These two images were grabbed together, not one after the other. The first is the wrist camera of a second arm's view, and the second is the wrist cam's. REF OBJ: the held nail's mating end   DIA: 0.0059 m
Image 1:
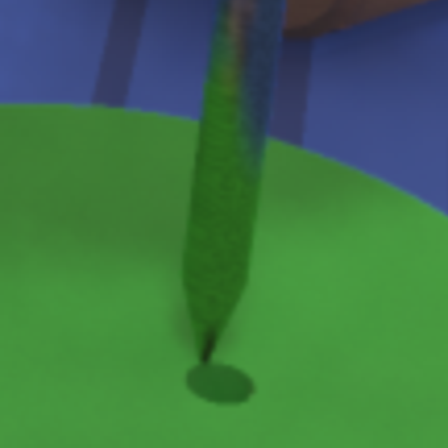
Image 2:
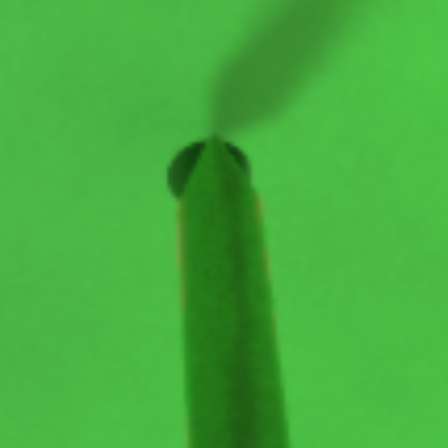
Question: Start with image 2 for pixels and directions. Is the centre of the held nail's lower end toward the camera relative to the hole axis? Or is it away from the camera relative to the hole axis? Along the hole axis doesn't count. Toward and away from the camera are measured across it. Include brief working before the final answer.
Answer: Image 2: leading end at (213, 140), hole at (209, 175)
Image 1: leading end at (203, 361), hole at (220, 383)
Let g be the gap along the axis, d the offset away from image 2's camera, and s the offset to the right in image 2
s ≈ 0.6 mm
In image 2 it looks -2.4 mm out along the axis: 0.61 g + 0.8 d = -2.4
In image 1 it looks 1.7 mm out along the axis: 0.82 g - 0.41 d + 0.41 s = 1.7
Solving: g = 0.2 mm, d = -3.2 mm
=> Toward

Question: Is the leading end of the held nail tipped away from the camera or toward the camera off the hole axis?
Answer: Away

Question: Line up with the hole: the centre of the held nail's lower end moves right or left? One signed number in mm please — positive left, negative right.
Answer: 0.6
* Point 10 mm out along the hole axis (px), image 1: (238, 292)
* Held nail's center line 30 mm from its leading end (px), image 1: (241, 65)
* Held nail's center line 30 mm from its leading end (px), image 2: (237, 427)
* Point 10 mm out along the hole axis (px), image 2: (218, 266)
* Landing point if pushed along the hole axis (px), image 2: (213, 138)
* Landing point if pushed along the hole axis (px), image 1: (203, 362)

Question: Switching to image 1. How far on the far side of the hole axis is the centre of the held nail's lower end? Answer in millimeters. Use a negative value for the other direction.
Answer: 2.7

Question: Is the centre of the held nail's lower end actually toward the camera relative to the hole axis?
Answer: No

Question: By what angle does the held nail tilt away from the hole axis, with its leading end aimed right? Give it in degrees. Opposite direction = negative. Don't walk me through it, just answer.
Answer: 3
